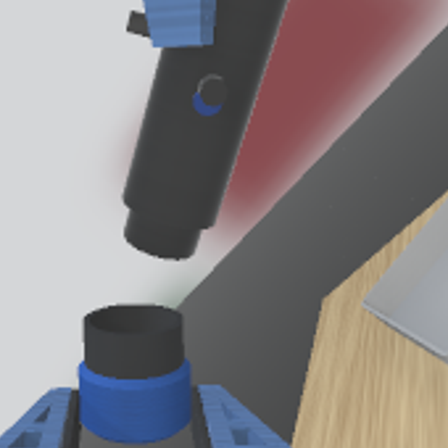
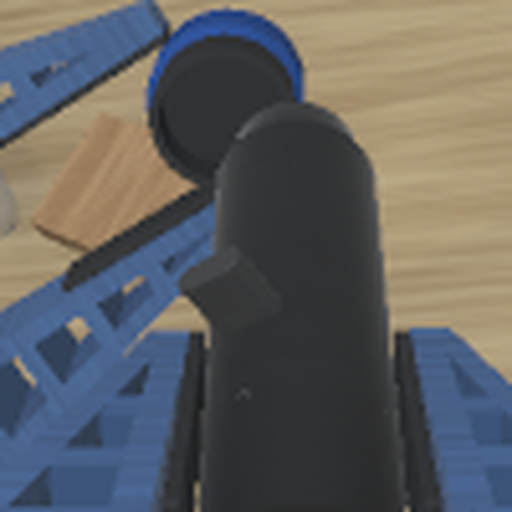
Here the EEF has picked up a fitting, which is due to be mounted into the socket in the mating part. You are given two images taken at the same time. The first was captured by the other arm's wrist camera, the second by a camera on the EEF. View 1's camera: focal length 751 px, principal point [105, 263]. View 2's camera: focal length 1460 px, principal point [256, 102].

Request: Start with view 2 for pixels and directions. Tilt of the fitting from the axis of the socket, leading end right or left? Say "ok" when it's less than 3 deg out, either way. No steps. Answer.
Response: ok
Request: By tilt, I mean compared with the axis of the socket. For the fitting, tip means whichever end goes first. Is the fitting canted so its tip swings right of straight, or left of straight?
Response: Left
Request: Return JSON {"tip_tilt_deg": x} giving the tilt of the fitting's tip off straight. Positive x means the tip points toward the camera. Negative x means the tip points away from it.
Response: {"tip_tilt_deg": 18}
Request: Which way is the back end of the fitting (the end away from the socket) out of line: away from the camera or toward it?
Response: Away from the camera
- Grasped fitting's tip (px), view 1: [158, 243]
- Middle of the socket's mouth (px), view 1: [133, 318]
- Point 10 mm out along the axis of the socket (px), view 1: [131, 274]
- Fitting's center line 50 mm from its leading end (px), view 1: [226, 15]
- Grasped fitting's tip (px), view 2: [295, 149]
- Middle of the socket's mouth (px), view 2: [222, 119]
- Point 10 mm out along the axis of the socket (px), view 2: [218, 138]
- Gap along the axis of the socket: 14 mm
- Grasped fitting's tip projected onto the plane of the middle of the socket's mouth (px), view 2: [295, 122]
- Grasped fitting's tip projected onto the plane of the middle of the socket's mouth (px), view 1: [159, 305]
